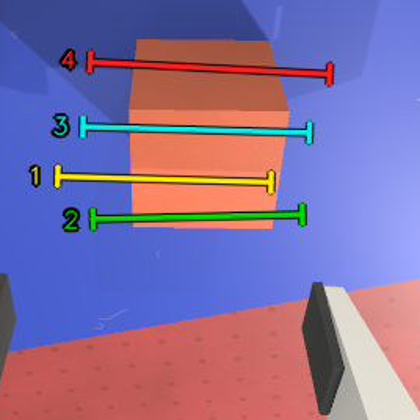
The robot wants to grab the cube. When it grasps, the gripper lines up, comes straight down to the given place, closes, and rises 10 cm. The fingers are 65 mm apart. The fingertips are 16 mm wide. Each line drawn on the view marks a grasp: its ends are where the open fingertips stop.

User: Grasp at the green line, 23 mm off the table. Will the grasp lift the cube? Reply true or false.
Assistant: false
